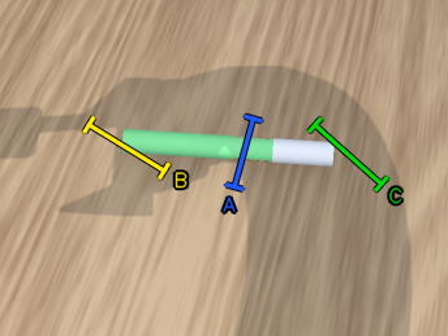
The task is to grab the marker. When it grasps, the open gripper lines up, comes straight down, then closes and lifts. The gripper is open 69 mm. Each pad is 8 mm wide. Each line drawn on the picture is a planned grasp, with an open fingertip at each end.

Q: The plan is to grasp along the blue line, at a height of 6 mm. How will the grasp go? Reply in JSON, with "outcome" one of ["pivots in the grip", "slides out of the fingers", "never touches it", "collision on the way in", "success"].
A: {"outcome": "success"}
